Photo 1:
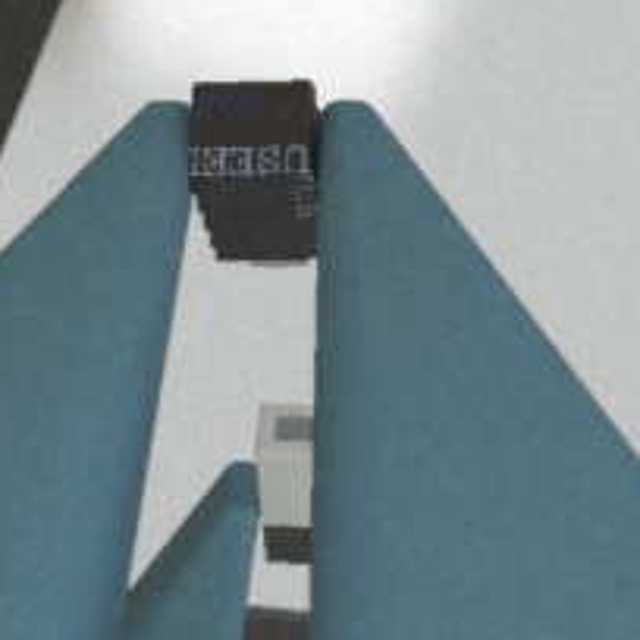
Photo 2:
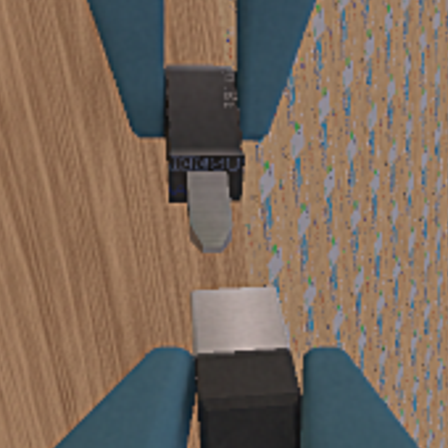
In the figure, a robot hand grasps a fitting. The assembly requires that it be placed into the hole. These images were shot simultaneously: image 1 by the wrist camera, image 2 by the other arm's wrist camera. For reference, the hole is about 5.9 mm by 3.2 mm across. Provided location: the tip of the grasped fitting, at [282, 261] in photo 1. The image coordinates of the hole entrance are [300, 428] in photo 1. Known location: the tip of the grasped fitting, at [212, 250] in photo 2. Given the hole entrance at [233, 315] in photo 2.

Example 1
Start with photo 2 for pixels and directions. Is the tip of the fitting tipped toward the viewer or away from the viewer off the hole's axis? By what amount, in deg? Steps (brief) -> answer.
Tip at [212, 250]
30 mm back along its center line: [199, 103]
If it were straight, that would be at [202, 170]
The difference has a component of 72.3 px toward the viewer
At about 6.36 px/mm, that's 72.3 / 6.36 = 11.4 mm
Its tail end leans asin(11.4 / 30) = 22° that way, so its tip points away from the viewer
Answer: 22° away
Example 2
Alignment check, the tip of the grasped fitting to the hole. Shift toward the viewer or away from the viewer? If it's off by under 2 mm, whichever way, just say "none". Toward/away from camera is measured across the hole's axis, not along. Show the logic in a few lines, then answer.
Photo 2: tip at [212, 250], hole at [233, 315]
Photo 1: tip at [282, 261], hole at [300, 428]
Let g be the gap along the axis, d the offset away from photo 2's camera, and s the offset to the right in photo 2
s ≈ -1.4 mm
In photo 2 it looks 8.9 mm out along the axis: 0.46 g - 0.89 d - 0.01 s = 8.9
In photo 1 it looks 16.5 mm out along the axis: 0.56 g + 0.81 d - 0.18 s = 16.5
Solving: g = 24.9 mm, d = 2.9 mm
Answer: Toward
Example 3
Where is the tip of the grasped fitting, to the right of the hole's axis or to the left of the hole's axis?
Left
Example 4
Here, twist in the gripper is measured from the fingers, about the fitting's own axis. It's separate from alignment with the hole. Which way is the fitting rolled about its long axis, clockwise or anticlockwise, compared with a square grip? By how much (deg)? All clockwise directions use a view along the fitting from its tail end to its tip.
1° anticlockwise
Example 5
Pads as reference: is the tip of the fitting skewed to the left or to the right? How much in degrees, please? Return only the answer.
2° right
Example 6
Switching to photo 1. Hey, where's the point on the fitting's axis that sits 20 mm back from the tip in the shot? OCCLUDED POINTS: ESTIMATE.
[265, 189]
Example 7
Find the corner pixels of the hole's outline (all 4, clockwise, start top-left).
[275, 415], [327, 417], [325, 442], [272, 440]
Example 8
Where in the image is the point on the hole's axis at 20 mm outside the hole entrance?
[293, 315]
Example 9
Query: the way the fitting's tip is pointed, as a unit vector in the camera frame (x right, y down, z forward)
[0.02, 0.44, 0.90]
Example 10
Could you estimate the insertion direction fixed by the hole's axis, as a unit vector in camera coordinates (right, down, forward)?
[0.01, 0.75, 0.66]
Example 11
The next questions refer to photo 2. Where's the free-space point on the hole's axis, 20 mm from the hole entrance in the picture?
[222, 243]
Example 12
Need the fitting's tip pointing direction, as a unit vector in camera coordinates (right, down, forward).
[0.12, 0.76, -0.64]
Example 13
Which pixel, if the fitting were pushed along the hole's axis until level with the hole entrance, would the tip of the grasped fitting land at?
[224, 339]
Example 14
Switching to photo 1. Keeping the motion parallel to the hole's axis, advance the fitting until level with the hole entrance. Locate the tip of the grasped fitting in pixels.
[292, 405]
